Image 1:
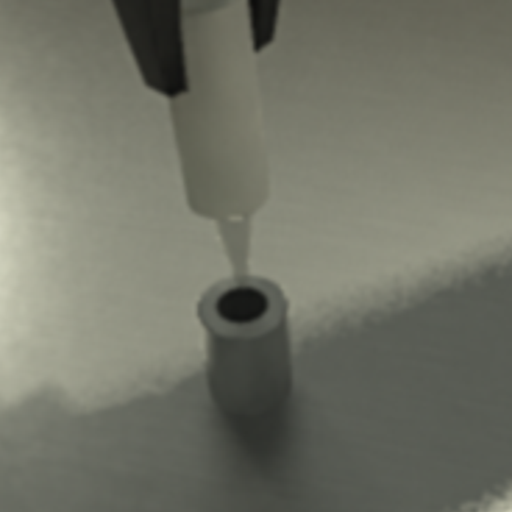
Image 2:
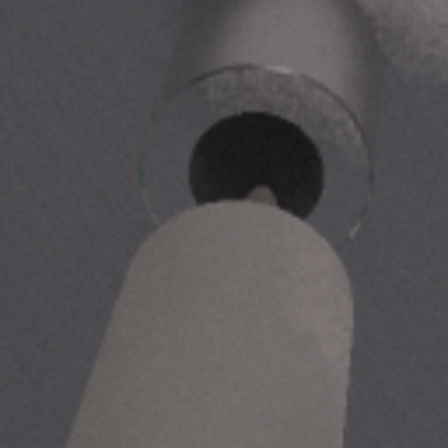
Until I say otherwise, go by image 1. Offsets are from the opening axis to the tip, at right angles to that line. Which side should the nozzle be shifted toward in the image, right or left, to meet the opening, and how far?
Left, 0.7 mm
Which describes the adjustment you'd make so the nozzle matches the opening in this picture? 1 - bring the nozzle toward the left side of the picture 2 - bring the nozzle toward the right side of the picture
1
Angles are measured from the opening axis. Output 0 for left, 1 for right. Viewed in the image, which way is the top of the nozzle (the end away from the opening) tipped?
0
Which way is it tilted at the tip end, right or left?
right
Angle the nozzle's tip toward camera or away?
away
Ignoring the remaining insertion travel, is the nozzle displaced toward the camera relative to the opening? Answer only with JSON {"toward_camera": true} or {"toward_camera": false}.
{"toward_camera": false}
